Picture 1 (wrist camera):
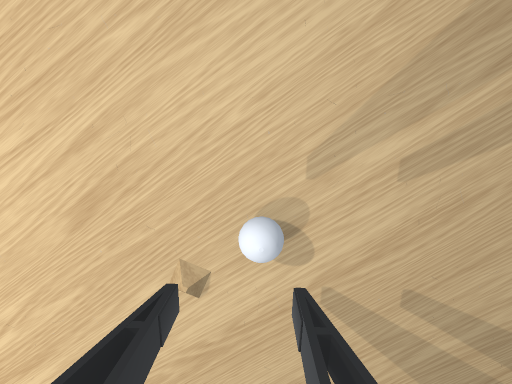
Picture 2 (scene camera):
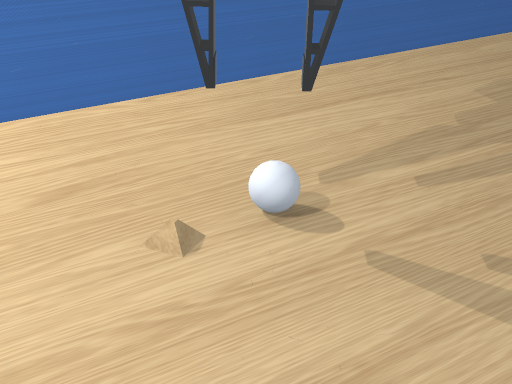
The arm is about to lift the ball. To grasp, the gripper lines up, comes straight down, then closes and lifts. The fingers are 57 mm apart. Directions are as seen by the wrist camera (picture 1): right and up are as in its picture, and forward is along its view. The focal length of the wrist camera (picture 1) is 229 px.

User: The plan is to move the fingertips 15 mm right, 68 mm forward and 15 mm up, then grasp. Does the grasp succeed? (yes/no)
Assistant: yes

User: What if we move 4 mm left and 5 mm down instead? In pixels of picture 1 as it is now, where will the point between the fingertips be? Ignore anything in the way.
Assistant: (227, 308)

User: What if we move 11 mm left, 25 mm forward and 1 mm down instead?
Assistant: (221, 282)

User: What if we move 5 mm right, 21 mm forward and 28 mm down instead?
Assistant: (247, 329)

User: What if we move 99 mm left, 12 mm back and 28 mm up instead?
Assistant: (12, 250)
